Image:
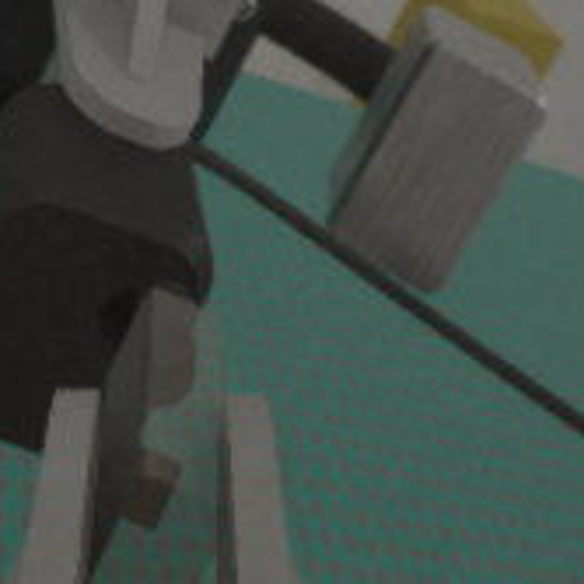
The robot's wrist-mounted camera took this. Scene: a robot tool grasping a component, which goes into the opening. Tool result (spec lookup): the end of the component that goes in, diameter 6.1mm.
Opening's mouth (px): (130, 321)
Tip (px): (162, 309)
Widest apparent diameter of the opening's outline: 68 px
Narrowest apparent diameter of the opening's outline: 61 px
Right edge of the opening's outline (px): (163, 316)
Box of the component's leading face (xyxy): [131, 278, 193, 340]
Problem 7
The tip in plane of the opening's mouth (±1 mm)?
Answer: No
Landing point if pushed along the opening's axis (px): (158, 273)
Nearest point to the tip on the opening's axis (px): (133, 360)
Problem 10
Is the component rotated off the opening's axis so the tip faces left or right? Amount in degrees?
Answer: 5 deg right
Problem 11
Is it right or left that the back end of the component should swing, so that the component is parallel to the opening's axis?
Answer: Right
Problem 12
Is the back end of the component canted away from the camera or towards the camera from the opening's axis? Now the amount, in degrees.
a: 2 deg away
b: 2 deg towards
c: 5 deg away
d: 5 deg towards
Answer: d
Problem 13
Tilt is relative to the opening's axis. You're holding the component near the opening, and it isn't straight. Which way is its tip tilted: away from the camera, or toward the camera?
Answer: away
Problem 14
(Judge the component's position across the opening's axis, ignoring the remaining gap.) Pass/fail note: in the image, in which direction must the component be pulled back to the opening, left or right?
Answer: Left
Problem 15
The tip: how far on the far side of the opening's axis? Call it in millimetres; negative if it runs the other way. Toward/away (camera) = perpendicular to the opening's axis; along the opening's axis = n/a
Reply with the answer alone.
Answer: -4.9
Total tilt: 8 deg
